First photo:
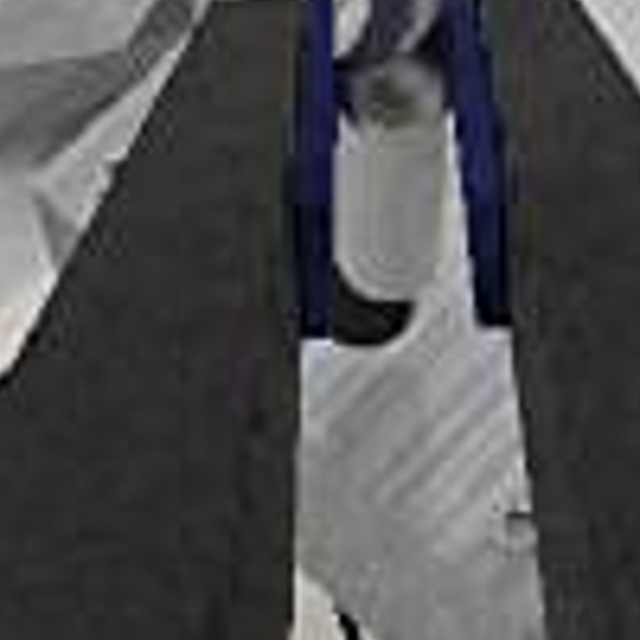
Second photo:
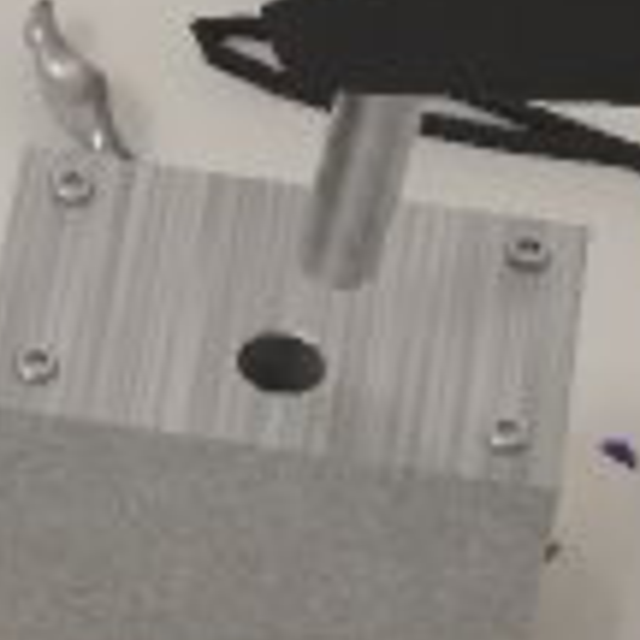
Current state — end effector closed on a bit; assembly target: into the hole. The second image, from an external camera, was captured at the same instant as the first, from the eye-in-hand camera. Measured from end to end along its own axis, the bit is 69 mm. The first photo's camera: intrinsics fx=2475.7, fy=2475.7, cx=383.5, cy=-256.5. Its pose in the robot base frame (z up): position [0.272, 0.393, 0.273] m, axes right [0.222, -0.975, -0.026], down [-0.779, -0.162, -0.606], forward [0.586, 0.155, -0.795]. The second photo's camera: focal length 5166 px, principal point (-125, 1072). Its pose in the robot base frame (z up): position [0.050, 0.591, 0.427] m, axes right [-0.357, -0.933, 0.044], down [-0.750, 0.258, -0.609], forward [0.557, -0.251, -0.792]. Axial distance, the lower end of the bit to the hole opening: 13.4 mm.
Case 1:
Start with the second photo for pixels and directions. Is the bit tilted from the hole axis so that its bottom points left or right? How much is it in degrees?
left, 5°
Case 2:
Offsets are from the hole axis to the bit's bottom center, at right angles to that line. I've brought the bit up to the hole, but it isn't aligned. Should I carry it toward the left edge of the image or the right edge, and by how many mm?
The left edge, 3 mm
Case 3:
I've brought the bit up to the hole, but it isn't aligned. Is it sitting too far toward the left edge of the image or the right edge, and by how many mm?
The right edge, 3 mm
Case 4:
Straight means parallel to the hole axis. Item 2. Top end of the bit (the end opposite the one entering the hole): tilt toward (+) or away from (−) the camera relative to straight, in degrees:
2°
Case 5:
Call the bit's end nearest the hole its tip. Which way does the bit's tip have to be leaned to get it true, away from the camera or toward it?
Toward
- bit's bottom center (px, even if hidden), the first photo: (388, 255)
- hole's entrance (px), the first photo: (364, 299)
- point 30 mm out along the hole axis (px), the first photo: (350, 118)
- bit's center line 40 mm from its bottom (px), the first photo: (396, 22)
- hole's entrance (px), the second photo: (282, 361)
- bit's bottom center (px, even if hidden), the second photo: (334, 263)
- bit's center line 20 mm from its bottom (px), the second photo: (379, 106)
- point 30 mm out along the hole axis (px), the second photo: (318, 117)
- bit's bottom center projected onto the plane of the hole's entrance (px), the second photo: (318, 369)
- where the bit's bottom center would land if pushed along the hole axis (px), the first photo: (393, 329)
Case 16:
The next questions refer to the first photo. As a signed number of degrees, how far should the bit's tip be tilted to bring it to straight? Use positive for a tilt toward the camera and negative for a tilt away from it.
+5°
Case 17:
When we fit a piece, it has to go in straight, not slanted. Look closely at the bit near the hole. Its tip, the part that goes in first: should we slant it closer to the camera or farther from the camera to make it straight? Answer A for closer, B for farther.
A
